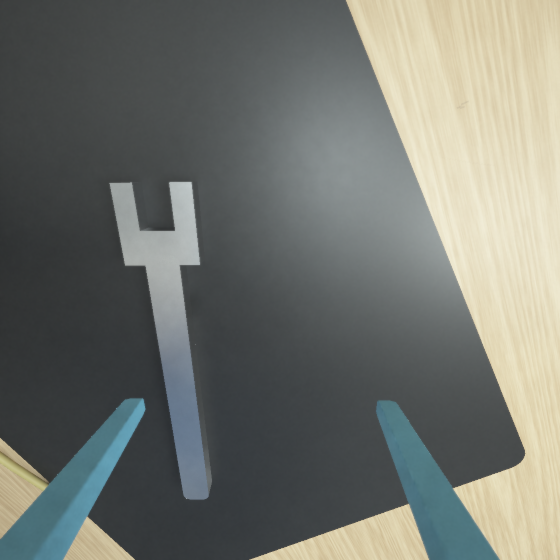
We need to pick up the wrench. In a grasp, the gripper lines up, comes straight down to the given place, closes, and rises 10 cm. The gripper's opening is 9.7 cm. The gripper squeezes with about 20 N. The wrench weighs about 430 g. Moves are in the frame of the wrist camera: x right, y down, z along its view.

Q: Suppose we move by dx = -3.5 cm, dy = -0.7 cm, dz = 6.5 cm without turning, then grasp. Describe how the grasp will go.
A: It's held firmly, and lifts cleanly.
